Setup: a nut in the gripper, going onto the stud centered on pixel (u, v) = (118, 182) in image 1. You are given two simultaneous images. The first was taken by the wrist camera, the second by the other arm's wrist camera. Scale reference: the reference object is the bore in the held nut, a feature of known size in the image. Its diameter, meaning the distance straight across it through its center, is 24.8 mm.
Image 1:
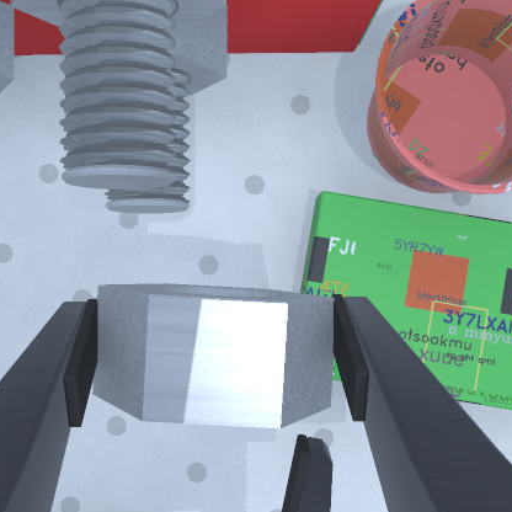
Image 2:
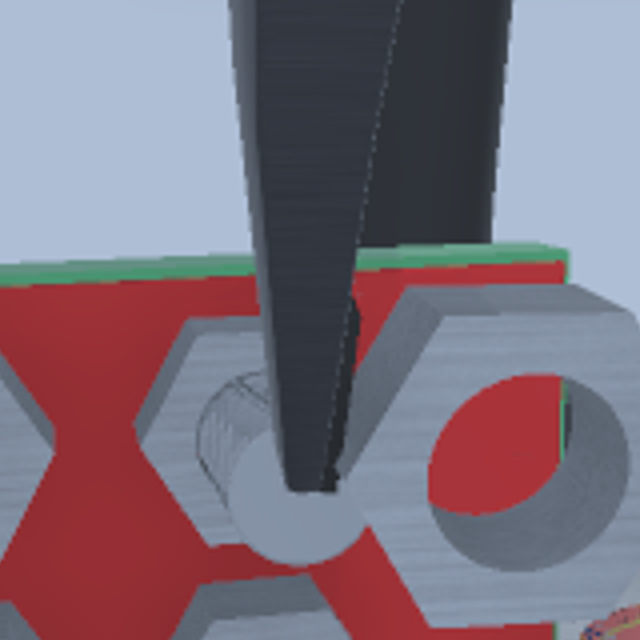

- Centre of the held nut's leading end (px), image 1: (218, 291)
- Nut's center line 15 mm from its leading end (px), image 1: (213, 371)
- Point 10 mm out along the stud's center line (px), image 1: (119, 231)
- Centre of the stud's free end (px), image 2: (304, 494)
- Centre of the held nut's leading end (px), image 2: (483, 428)
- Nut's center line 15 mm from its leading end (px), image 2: (516, 461)
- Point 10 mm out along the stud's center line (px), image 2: (317, 514)
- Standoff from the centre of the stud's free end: 22.3 mm
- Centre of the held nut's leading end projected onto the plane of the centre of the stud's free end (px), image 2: (434, 395)
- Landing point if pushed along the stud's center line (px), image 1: (217, 171)
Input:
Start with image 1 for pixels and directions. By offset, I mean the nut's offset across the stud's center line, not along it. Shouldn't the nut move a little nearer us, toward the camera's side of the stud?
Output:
No
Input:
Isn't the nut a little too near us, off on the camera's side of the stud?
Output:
Yes
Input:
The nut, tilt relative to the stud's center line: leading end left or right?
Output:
Right
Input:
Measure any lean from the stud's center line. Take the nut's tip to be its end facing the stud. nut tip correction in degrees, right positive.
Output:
-3
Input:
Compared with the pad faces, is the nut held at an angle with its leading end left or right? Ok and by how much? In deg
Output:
4 degrees right
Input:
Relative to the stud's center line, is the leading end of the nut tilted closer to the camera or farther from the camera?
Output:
Closer
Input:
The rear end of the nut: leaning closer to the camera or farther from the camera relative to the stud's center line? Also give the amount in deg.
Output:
3 degrees farther
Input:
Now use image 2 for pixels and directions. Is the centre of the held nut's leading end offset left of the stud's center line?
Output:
No
